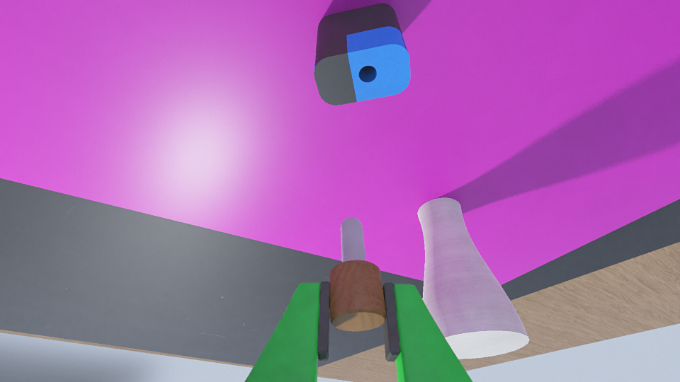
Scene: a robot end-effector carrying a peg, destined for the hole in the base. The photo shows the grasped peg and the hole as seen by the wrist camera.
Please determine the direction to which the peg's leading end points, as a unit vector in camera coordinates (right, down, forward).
[-0.04, -0.74, 0.67]
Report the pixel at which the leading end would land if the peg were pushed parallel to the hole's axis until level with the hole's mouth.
x=346, y=113
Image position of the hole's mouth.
x=367, y=74
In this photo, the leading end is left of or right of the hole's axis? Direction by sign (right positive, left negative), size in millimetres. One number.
-9.8
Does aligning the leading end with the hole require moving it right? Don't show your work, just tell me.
yes
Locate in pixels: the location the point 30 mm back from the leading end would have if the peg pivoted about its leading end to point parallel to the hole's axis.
x=354, y=316
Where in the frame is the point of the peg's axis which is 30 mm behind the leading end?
x=358, y=315
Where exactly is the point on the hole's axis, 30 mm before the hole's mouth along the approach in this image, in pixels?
x=374, y=122
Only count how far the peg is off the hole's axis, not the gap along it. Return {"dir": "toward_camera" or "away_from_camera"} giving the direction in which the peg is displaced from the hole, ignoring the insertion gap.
{"dir": "away_from_camera"}
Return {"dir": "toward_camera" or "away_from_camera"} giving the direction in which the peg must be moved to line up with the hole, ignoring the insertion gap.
{"dir": "toward_camera"}
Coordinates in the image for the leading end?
x=350, y=219
